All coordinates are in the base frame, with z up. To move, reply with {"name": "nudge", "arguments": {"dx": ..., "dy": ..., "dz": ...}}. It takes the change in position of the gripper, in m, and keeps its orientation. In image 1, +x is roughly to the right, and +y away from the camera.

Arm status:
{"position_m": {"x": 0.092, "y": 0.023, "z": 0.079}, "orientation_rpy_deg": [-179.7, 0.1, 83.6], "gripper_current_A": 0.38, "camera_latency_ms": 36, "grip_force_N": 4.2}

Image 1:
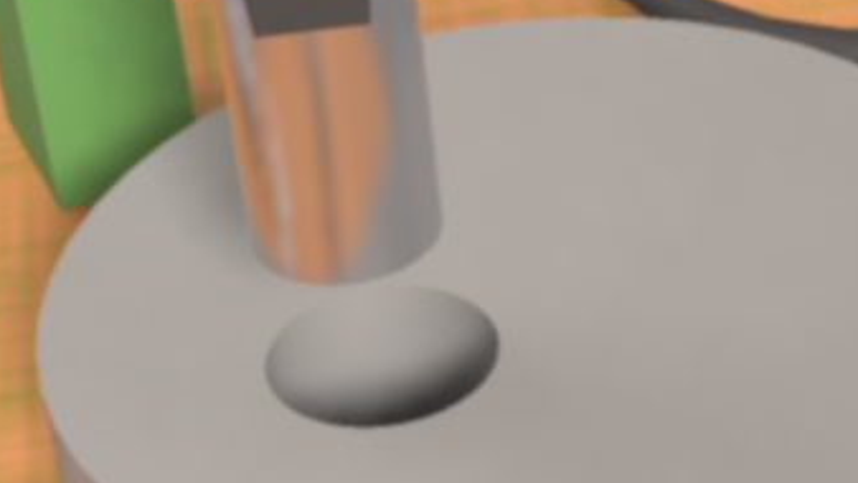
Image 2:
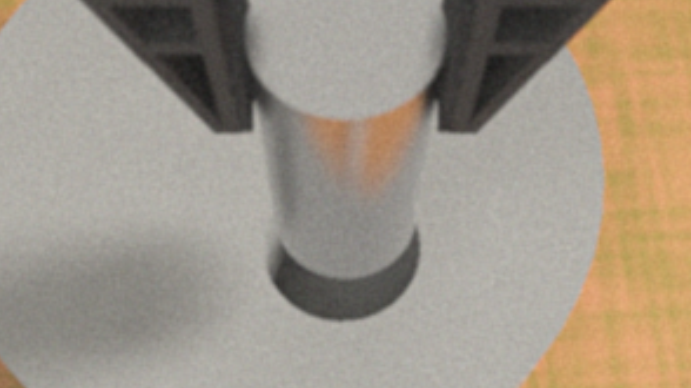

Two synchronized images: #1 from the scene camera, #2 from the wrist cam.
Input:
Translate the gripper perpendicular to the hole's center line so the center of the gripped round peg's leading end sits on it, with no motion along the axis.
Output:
{"name": "nudge", "arguments": {"dx": 0.002, "dy": 0.000, "dz": 0.000}}
